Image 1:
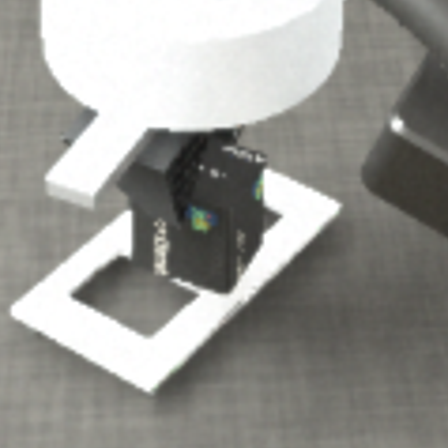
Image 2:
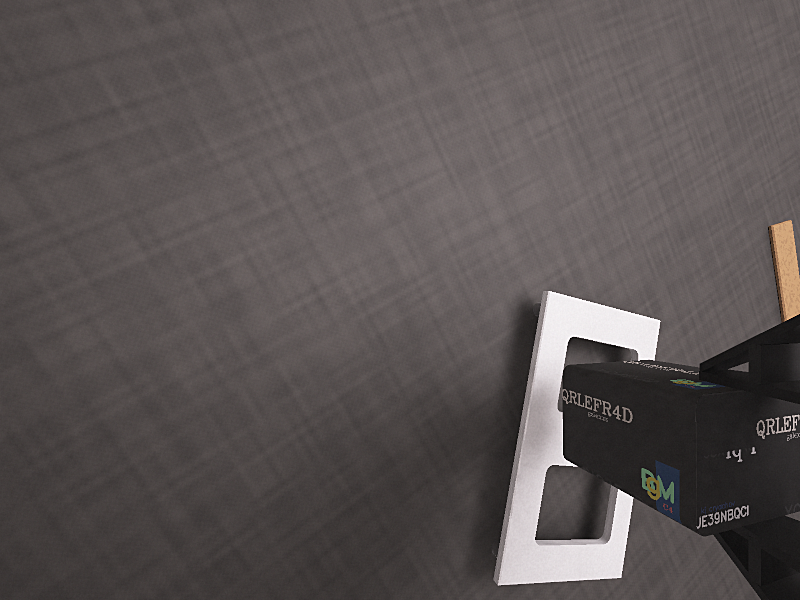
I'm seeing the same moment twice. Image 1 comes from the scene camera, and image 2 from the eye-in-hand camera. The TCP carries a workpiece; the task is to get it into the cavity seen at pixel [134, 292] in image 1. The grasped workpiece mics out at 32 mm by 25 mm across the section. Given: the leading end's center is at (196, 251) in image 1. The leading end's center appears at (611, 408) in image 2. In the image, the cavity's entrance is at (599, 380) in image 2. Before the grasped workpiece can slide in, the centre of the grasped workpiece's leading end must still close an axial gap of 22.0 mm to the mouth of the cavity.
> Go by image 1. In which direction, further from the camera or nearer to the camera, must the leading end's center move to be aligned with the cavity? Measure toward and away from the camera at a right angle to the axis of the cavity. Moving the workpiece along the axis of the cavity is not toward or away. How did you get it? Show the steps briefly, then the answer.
Image 1: leading end at (196, 251), cavity at (134, 292)
Image 2: leading end at (611, 408), cavity at (599, 380)
Let g be the gap along the axis, d the offset away from image 1's camera, and s the offset to the right in image 1
s ≈ 18.4 mm
In image 1 it looks 10.0 mm out along the axis: 0.73 g + 0.68 d - 0.02 s = 10.0
In image 2 it looks 6.6 mm across the axis (down is positive): 0.72 d + 0.69 s = 6.6
Solving: g = 22.1 mm, d = -8.5 mm
So: Further
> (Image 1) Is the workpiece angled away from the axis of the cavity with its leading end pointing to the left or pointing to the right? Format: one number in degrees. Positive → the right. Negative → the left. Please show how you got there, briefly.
Leading end at (196, 251)
20 mm back along its center line: (197, 199)
If it were straight, that would be at (195, 198)
The difference has a component of 1.9 px to the right
At about 3.57 px/mm, that's 1.9 / 3.57 = 0.5 mm
Its back end leans asin(0.5 / 20) = 1° that way, so its leading end points to the left
So: -1
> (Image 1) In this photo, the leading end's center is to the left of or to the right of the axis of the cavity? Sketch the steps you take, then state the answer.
Leading end at (196, 251), cavity at (134, 292)
Gap along the axis ≈ 22.0 mm
Pushed straight in, it lands at (198, 308)
Its miss has a component of 63.0 px to the right
Scale that way ≈ 3.42 px/mm
Offset = 63.0 / 3.42 = 18.4 mm
So: Right
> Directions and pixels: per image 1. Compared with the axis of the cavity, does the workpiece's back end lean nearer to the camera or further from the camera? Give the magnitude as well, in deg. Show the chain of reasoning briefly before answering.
If it were straight, the workpiece would be seen about 48° from end-on
It's seen about 46° from end-on
Its back end leans 48 - 46 = 2° nearer to the camera, so its leading end points further from the camera
So: 2° nearer
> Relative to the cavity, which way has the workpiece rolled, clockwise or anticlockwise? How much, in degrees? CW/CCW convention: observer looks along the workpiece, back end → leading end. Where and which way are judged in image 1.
12° anticlockwise
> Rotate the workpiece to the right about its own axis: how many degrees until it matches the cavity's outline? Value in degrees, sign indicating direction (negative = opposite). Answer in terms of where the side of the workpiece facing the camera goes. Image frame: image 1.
-12
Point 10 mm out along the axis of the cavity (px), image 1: (133, 267)
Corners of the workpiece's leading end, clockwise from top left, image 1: (167, 208), (265, 241), (228, 298), (126, 262)
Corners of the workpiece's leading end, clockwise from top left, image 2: (562, 365), (655, 359), (656, 447), (562, 462)
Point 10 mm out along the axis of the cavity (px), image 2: (626, 386)
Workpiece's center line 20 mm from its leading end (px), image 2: (688, 433)
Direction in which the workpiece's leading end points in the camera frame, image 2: [-0.30, 0.01, 0.96]
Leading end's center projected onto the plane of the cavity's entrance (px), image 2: (552, 389)
